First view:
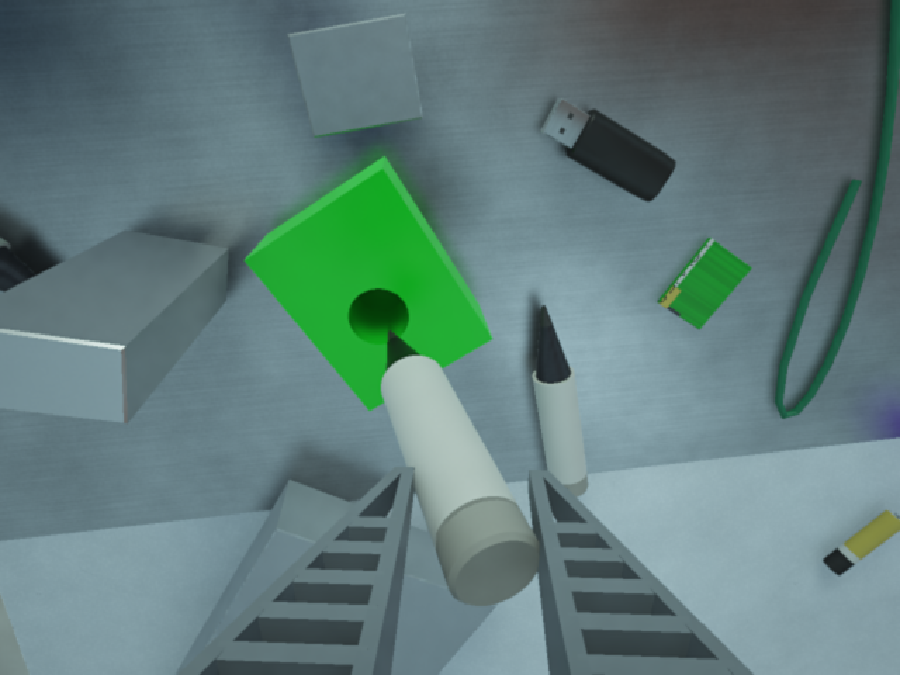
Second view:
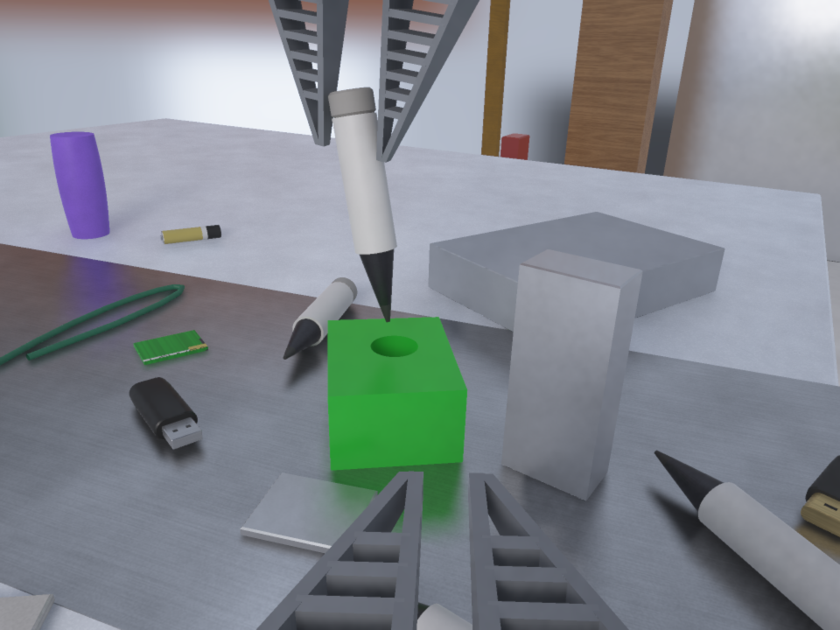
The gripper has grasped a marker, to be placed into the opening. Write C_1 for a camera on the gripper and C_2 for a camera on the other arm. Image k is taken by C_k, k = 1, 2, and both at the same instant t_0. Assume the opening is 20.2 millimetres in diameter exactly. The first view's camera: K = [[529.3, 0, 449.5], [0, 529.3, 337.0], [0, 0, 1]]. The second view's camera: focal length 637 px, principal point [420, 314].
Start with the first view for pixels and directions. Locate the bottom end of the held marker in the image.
[390, 333]
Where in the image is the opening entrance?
[378, 317]
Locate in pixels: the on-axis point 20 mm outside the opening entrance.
[377, 342]
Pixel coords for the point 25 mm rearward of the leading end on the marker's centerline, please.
[407, 372]
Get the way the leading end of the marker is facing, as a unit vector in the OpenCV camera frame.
[-0.29, -0.45, 0.85]
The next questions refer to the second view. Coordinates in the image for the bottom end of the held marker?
[388, 321]
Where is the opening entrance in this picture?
[394, 346]
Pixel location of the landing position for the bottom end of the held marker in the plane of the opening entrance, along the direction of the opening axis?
[388, 342]
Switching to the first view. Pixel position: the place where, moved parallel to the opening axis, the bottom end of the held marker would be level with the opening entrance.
[390, 320]
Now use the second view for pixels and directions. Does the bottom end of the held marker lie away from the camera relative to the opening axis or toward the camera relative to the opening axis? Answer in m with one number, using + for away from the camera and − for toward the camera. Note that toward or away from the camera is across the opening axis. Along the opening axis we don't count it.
0.003
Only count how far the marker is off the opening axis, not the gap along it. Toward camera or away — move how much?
3 mm toward the camera.
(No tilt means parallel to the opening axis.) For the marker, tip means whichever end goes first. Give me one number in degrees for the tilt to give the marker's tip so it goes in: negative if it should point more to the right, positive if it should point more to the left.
+9°
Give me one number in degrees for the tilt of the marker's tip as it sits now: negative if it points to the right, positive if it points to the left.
-9°
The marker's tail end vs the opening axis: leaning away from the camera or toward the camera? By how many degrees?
Away, 8°
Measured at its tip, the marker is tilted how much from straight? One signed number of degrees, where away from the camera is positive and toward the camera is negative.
-8°
